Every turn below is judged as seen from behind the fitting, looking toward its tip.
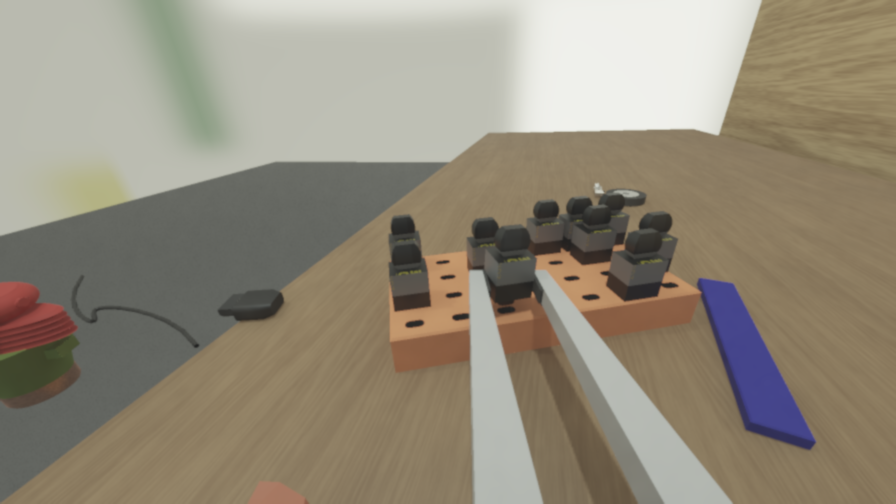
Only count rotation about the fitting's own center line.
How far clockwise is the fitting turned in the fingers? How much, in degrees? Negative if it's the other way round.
-14
